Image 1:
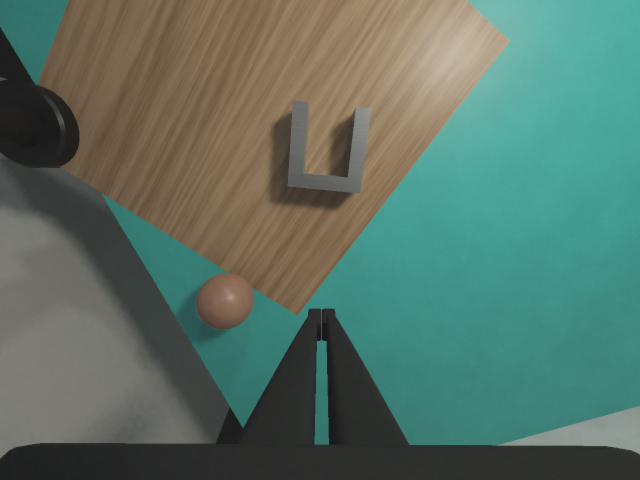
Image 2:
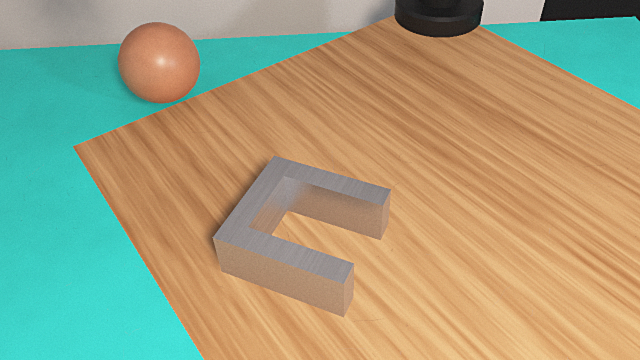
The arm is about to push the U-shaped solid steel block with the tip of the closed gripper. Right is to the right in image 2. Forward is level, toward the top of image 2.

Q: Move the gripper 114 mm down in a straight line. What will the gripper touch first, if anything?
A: Nothing
